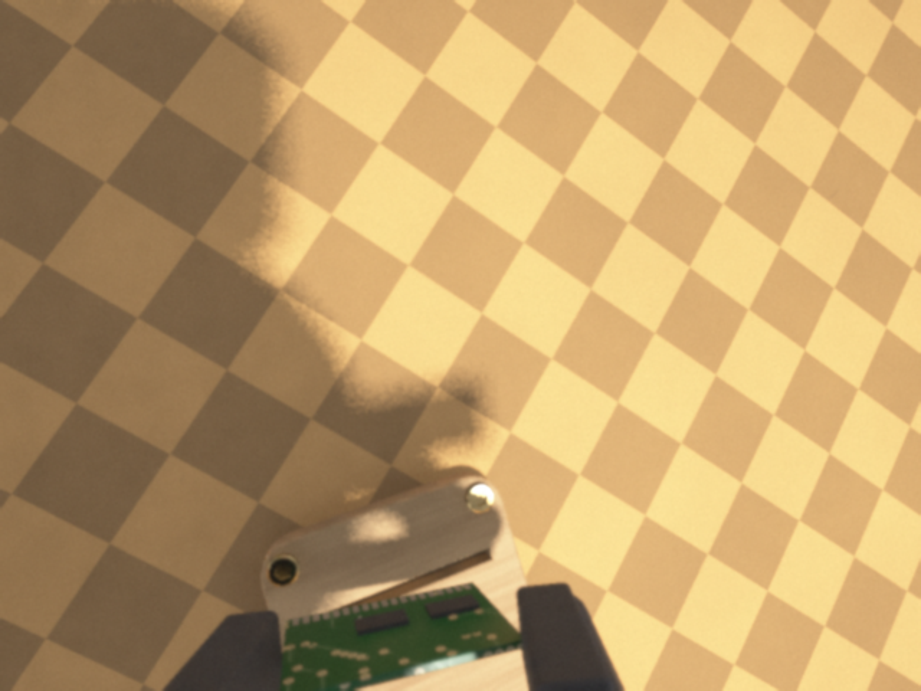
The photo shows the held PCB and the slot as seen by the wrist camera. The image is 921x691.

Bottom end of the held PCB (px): [383, 603]
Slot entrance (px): [409, 586]
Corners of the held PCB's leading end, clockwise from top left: [286, 619], [471, 581], [472, 588], [287, 627]
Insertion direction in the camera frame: [-0.23, 0.06, 0.97]
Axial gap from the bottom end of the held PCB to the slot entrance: 8.3 mm
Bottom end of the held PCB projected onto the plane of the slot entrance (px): [380, 590]
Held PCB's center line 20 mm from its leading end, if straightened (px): [394, 643]

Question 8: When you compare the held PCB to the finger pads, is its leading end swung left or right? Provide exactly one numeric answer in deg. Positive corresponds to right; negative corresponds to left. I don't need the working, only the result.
-15.9

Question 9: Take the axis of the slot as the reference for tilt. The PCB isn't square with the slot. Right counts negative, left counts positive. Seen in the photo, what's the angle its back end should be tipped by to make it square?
2.4°

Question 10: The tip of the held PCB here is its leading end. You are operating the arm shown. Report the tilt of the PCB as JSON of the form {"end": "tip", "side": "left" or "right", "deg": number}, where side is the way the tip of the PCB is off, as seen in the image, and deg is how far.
{"end": "tip", "side": "left", "deg": 2.4}

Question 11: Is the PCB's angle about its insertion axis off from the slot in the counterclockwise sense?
No.

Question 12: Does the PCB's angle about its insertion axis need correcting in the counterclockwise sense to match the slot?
Yes.
